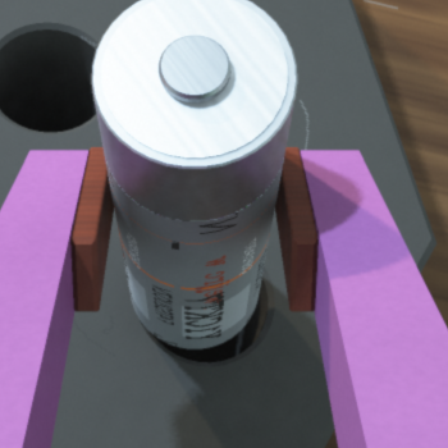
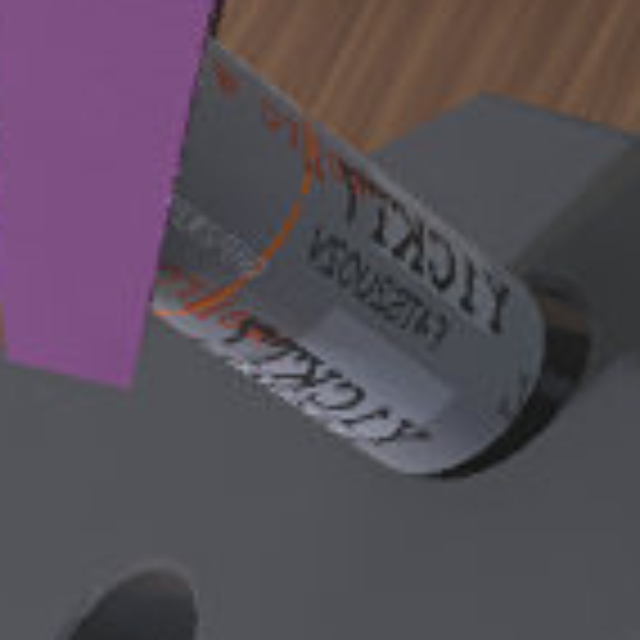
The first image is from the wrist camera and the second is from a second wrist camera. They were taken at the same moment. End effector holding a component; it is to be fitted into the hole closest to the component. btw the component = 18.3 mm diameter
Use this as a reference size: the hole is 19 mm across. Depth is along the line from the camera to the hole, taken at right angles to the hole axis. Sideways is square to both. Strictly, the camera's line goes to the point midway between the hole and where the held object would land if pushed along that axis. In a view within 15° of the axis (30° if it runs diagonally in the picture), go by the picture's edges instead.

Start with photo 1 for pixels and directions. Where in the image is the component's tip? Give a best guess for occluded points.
(194, 285)
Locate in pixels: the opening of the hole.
(205, 296)
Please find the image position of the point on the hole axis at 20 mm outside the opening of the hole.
(231, 243)
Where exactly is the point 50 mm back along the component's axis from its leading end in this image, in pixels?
(194, 141)
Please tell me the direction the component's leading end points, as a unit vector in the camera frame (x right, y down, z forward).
[0.00, 0.44, 0.90]
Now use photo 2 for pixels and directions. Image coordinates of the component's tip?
(447, 371)
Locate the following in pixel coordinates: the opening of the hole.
(483, 374)
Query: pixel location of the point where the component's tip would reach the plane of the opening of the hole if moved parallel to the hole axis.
(476, 396)
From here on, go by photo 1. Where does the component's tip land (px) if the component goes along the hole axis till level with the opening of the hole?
(190, 294)
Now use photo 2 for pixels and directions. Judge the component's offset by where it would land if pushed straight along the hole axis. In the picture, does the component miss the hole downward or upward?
It misses downward in the picture.
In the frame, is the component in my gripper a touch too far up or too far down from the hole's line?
down
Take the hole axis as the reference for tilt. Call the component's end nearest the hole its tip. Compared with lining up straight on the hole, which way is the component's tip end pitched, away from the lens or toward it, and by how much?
Away from the lens, 9°
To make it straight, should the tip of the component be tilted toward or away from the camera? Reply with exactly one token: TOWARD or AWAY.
TOWARD
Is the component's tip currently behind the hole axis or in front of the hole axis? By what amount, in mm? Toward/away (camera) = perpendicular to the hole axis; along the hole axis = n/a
in front, 1.3 mm
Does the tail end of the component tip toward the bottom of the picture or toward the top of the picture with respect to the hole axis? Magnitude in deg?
down, 4 deg
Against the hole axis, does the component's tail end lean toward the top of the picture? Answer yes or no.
no
